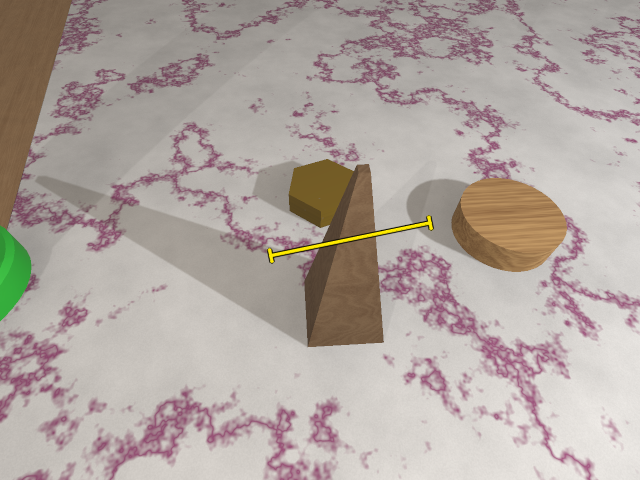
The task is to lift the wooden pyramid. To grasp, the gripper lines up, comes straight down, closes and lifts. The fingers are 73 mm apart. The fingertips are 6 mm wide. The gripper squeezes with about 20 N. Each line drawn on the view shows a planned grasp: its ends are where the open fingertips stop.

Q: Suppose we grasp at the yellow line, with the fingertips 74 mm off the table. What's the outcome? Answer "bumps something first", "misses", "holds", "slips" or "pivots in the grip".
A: holds
